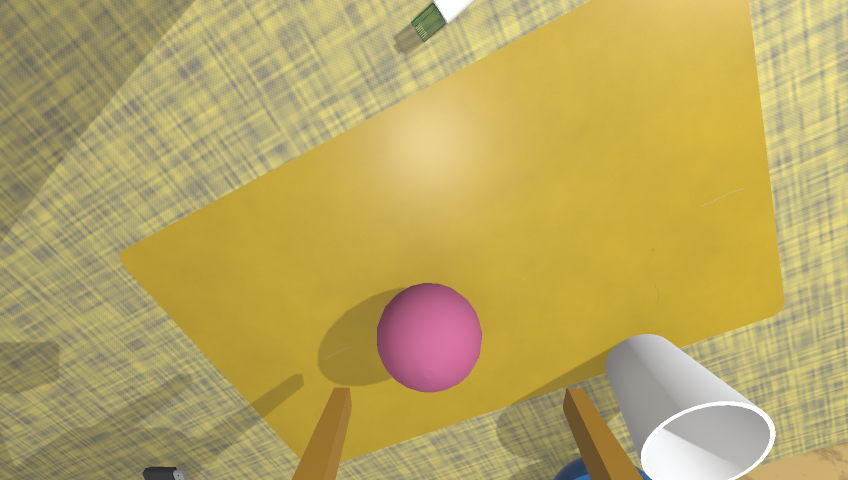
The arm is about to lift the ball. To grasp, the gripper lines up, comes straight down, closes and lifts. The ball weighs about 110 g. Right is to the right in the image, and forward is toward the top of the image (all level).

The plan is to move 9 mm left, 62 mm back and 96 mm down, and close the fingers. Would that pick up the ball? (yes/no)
yes

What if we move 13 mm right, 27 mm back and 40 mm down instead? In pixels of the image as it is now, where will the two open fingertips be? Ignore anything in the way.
[399, 372] and [554, 373]

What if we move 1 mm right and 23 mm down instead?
[365, 352] and [548, 353]
